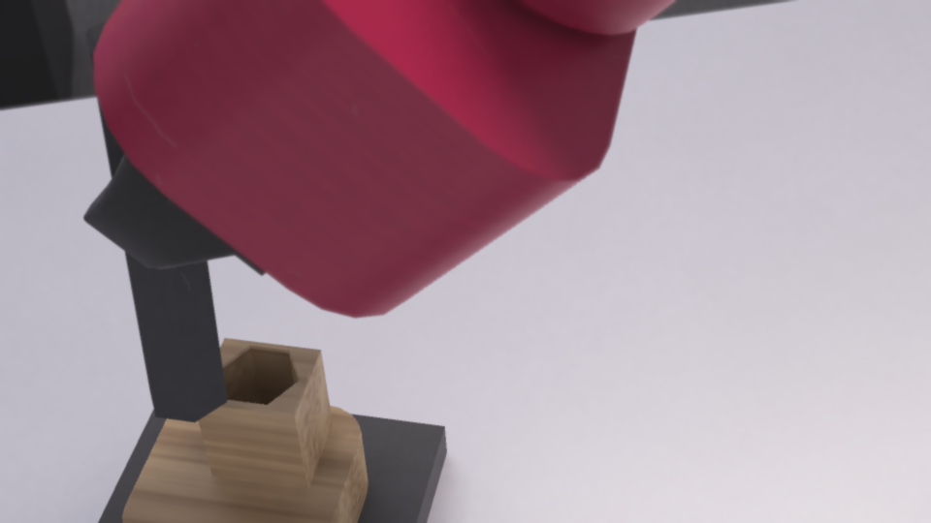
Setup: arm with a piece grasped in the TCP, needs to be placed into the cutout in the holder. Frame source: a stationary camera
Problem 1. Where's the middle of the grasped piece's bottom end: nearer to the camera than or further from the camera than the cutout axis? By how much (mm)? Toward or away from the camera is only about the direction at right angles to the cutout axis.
Nearer, 8.7 mm
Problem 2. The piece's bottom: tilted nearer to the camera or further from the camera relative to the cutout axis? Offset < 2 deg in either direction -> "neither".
Nearer
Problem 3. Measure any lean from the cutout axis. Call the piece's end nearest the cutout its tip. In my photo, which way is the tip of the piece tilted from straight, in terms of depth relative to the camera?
Toward the camera
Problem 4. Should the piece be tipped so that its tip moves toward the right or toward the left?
Its tip should move toward the right.
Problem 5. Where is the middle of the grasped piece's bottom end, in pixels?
(189, 400)
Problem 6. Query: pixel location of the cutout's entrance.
(258, 374)
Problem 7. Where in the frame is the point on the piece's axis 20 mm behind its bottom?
(176, 320)
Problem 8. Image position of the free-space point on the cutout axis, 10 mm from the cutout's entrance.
(251, 340)
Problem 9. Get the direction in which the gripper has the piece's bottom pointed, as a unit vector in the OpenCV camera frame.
[0.01, 0.82, 0.58]
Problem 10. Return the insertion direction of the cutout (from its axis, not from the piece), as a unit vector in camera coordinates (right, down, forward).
[0.04, 0.74, 0.67]
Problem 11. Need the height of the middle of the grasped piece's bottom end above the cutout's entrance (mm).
6.1 mm
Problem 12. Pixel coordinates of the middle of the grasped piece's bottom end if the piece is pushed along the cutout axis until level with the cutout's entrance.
(194, 421)
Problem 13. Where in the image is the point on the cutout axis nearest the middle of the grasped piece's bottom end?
(254, 354)
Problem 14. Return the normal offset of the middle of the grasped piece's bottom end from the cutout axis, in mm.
16.9 mm
